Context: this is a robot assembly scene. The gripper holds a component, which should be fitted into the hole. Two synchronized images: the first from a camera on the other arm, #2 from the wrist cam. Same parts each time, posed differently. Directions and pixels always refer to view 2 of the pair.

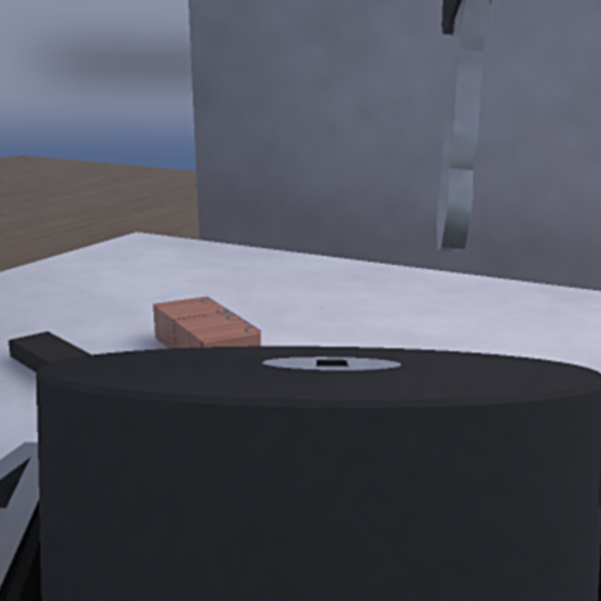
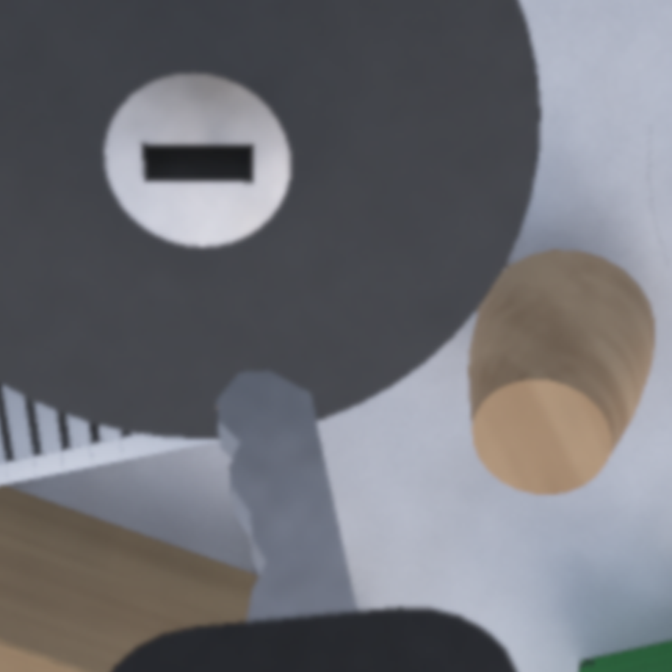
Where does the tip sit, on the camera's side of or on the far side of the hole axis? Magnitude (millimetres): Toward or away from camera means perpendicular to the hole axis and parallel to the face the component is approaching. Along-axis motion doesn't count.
12 mm to the far side
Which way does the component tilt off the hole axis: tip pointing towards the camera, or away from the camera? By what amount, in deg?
4° towards
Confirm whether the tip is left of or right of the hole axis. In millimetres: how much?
5 mm right
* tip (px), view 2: (254, 384)
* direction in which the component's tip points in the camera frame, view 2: [-0.18, -0.72, 0.67]

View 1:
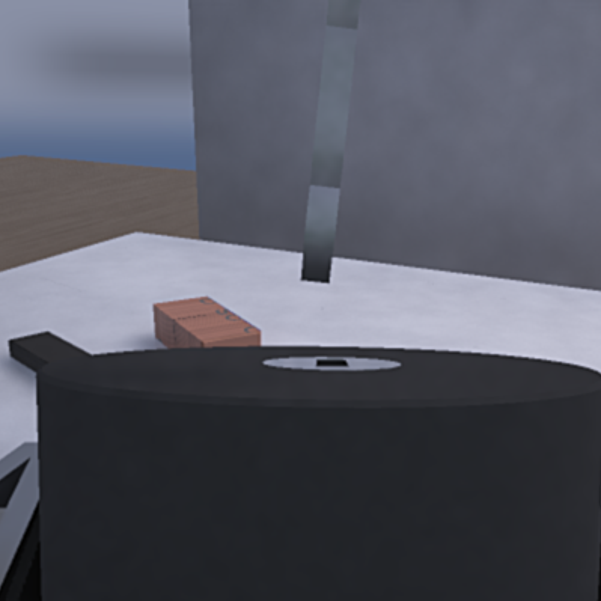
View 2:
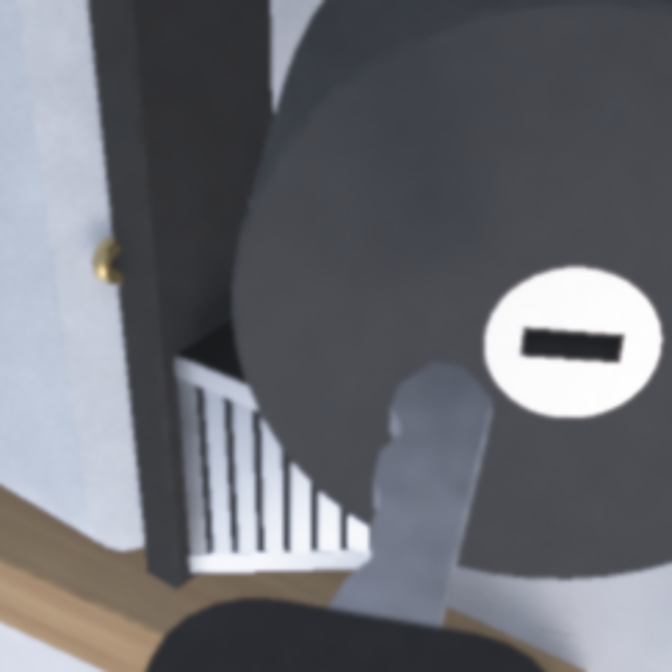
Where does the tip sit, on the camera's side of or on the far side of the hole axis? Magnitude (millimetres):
2 mm to the camera's side
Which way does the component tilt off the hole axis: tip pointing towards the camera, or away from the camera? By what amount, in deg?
5° towards
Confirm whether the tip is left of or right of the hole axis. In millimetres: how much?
10 mm left
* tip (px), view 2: (446, 377)
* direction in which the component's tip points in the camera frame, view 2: [0.19, -0.74, 0.65]

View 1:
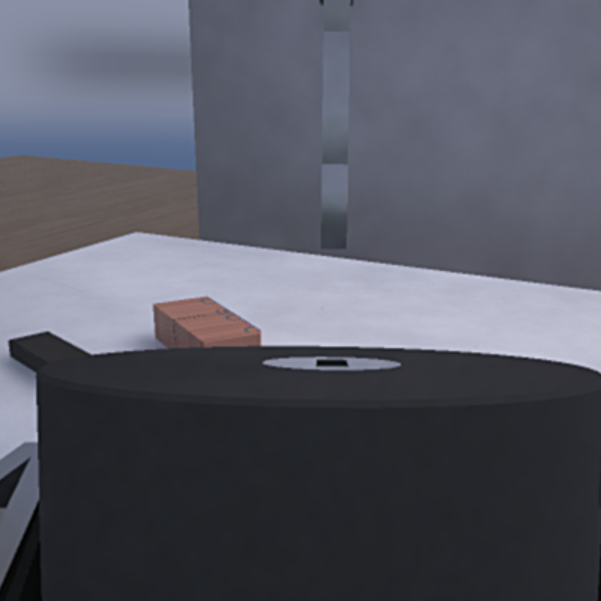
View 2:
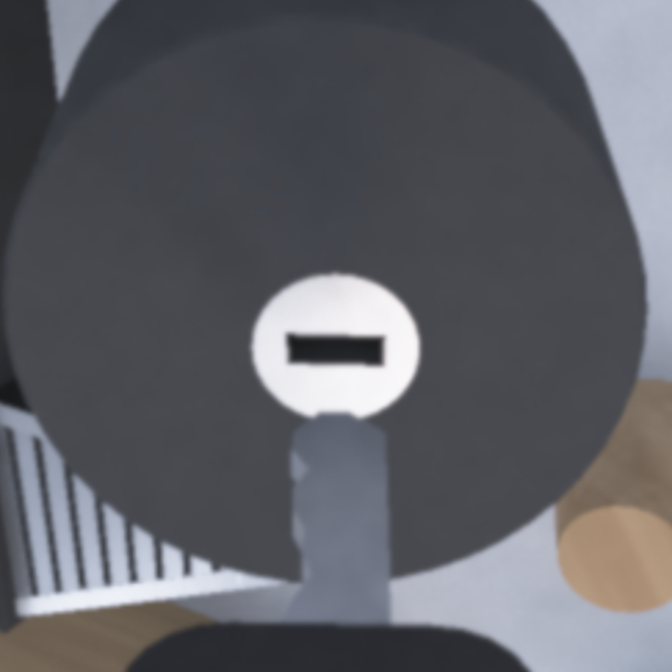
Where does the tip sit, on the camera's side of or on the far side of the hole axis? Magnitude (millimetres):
0 mm
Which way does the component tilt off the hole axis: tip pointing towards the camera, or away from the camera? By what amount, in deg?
0°
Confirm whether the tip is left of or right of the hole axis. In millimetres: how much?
0 mm
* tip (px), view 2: (334, 423)
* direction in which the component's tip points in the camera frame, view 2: [-0.03, -0.65, 0.76]

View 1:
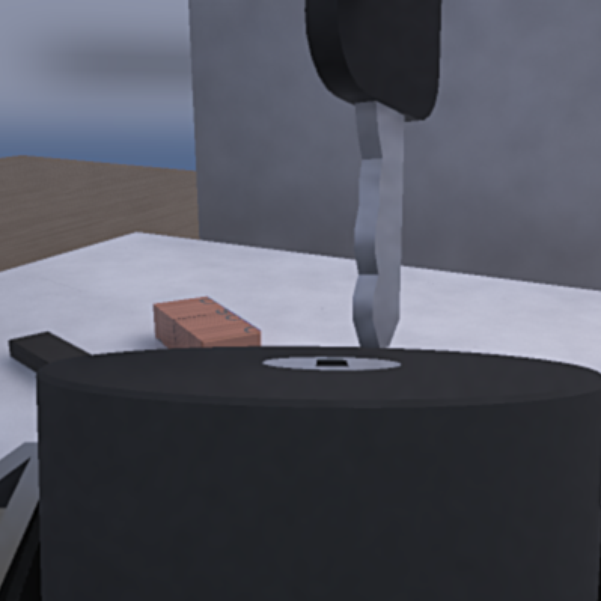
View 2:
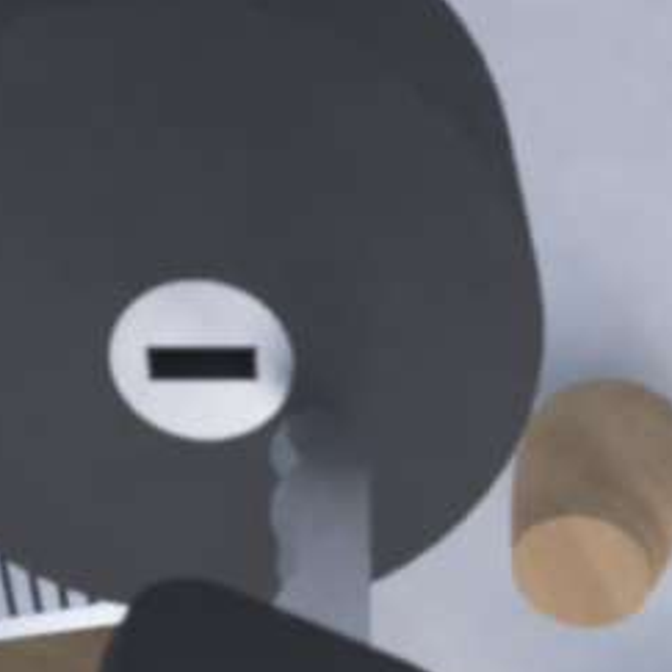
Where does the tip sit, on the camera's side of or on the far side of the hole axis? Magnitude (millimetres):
4 mm to the far side
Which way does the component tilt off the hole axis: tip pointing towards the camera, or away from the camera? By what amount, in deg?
0°
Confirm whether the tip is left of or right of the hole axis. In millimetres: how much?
9 mm right
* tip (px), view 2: (317, 423)
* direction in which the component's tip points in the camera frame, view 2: [-0.03, -0.65, 0.76]

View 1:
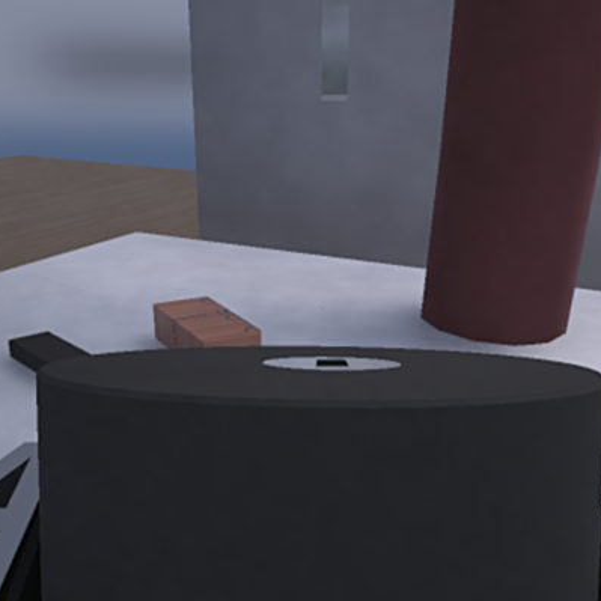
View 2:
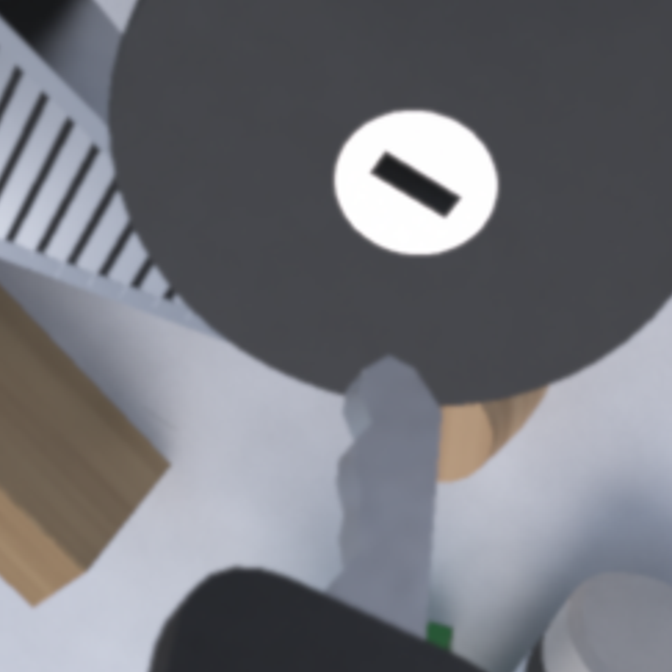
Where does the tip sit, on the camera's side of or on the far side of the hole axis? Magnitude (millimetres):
0 mm
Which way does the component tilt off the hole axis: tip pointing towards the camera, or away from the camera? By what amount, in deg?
0°
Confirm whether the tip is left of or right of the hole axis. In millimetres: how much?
0 mm
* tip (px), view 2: (393, 372)
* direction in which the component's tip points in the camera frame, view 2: [0.06, -0.75, 0.66]

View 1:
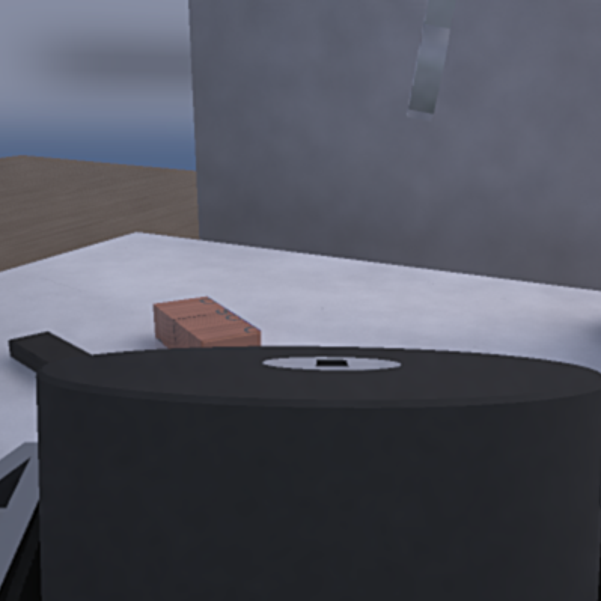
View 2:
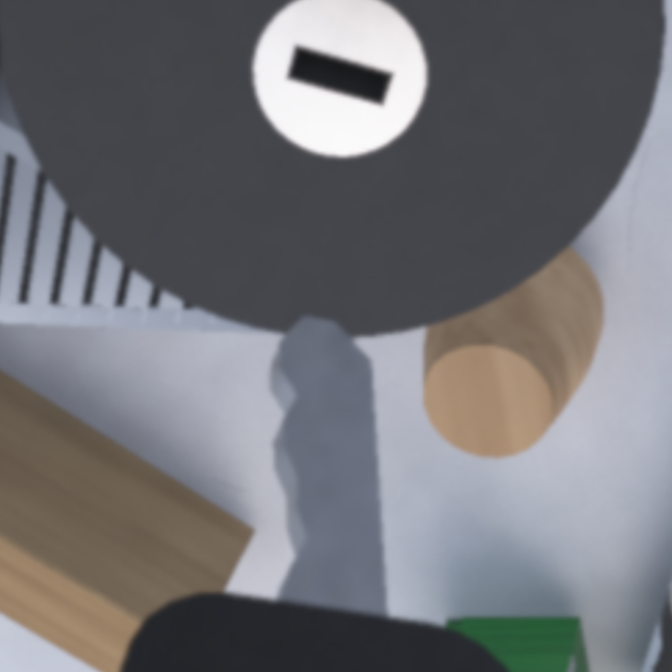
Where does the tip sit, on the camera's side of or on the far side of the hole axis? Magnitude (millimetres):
8 mm to the far side
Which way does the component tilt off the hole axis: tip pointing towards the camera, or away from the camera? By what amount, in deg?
11° towards
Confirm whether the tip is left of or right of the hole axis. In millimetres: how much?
2 mm left
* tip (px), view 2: (314, 330)
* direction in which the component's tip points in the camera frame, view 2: [-0.06, -0.83, 0.56]
